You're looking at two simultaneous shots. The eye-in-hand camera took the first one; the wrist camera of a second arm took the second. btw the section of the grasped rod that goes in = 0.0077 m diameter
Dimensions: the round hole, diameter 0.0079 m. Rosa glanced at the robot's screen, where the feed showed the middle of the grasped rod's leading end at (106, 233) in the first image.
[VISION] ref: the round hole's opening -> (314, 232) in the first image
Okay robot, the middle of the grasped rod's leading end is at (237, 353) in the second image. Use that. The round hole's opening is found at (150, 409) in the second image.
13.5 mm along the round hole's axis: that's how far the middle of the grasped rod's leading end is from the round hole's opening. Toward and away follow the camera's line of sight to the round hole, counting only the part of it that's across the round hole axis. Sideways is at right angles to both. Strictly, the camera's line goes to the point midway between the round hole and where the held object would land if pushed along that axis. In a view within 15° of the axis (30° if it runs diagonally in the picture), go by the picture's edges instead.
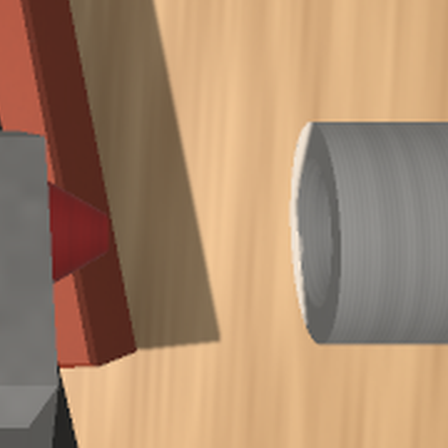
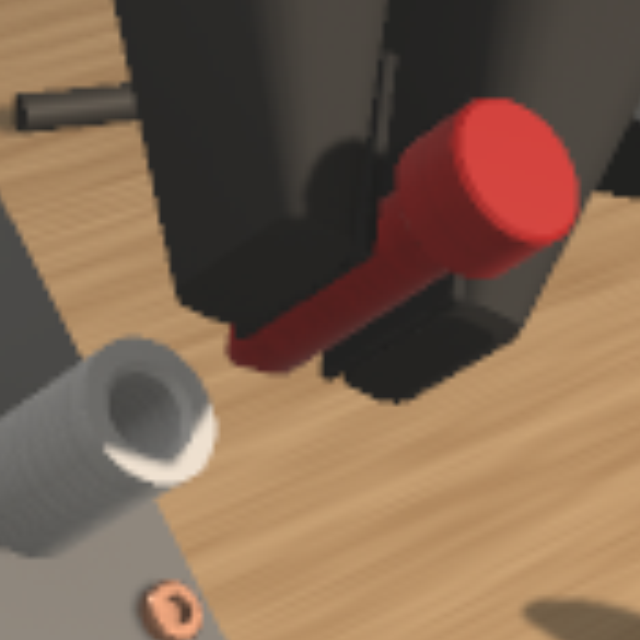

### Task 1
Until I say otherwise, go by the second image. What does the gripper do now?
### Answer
It's lined up and straight, so push it straight in.

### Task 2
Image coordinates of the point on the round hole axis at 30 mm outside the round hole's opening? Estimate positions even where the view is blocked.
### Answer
(351, 279)

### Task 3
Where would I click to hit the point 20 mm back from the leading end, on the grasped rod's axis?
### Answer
(377, 261)

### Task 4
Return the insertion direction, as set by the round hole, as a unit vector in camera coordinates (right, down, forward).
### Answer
[-0.53, 0.40, 0.74]

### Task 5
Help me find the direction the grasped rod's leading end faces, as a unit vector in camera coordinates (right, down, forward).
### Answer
[-0.53, 0.41, 0.74]

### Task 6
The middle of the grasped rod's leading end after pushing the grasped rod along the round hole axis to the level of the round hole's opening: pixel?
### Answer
(151, 409)

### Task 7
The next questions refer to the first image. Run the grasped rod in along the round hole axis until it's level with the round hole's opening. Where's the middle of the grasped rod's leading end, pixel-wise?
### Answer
(313, 233)
